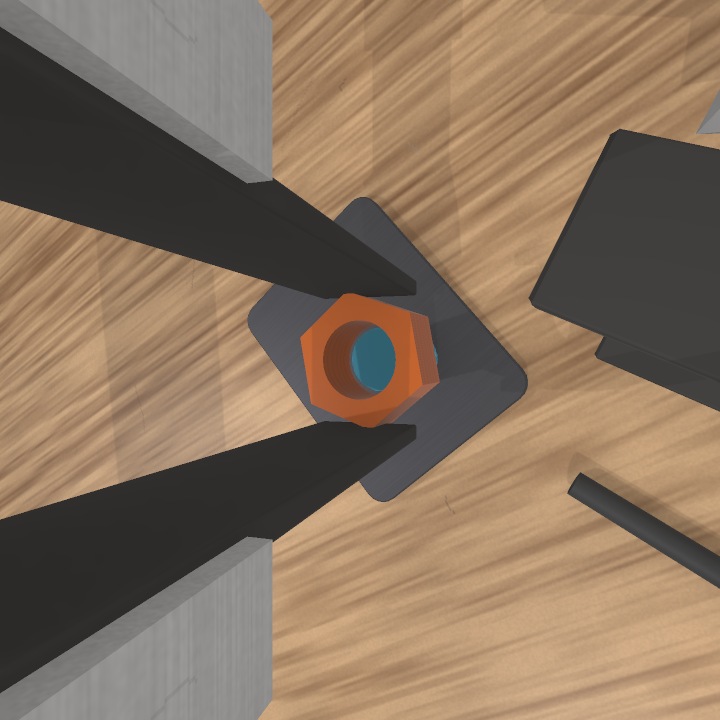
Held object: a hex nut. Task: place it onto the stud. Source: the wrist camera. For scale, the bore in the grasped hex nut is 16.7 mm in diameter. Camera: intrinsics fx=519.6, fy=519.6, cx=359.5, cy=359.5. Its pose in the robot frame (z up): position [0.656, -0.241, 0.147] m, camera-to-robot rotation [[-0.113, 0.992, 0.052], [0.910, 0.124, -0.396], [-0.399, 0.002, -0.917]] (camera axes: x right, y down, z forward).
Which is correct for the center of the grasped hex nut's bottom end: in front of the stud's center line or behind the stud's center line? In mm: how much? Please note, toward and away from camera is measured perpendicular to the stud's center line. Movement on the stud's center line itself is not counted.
in front, 2.2 mm
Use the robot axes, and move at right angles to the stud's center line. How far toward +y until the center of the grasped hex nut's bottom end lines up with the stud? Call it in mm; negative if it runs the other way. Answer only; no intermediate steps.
-2.2
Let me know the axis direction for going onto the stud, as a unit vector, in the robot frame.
[0.00, 0.00, -1.00]
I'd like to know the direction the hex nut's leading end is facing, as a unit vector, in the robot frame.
[-0.01, 0.00, -1.00]
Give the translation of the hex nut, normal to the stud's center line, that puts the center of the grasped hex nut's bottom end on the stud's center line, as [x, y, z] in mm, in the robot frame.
[0.2, -2.2, 0.0]
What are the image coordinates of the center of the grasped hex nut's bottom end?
(381,359)
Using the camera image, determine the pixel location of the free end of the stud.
(380,359)
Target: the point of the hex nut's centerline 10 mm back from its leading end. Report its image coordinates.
(364,359)
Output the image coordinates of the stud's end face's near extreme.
(408,359)
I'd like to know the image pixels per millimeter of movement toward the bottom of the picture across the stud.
4.1
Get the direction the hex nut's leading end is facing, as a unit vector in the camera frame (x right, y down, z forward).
[0.40, -0.01, 0.92]
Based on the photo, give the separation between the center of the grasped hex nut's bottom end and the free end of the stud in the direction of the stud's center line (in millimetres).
4.6 mm
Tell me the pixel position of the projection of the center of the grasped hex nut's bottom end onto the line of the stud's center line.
(372,359)
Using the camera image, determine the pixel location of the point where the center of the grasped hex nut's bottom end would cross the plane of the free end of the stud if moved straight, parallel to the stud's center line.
(388,359)
